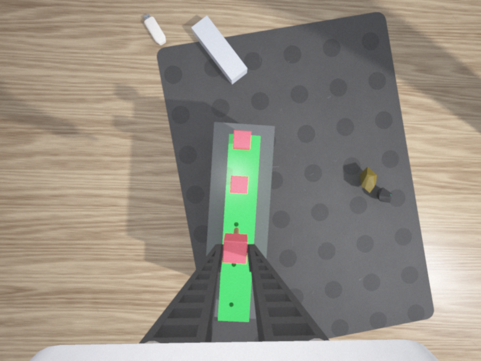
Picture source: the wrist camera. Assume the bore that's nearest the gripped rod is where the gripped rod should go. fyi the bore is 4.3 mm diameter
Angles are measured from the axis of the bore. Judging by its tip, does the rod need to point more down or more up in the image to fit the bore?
down
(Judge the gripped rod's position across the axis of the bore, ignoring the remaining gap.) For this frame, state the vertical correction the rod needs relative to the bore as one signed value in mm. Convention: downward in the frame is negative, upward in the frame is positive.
-4 mm
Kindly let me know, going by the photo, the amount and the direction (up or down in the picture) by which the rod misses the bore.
Up, 4 mm
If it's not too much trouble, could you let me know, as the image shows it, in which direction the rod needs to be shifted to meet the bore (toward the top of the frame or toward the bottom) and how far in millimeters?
Toward the bottom of the frame, 4 mm
